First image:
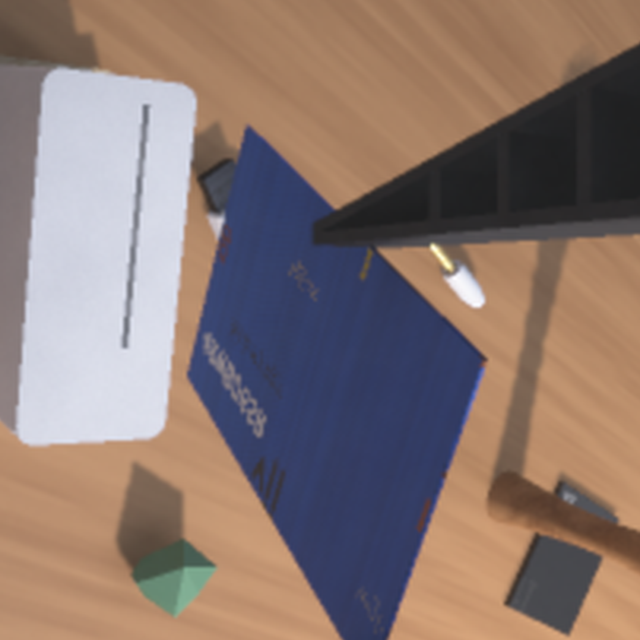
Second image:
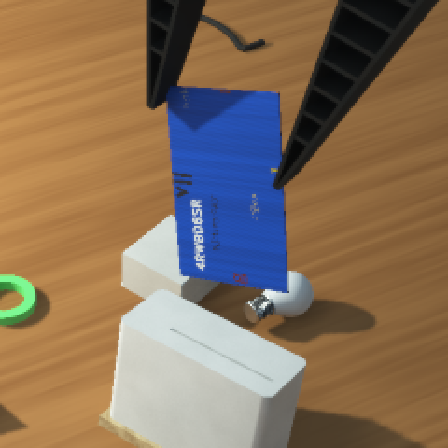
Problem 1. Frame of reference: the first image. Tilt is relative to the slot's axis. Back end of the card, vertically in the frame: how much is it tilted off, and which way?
17.8°, down
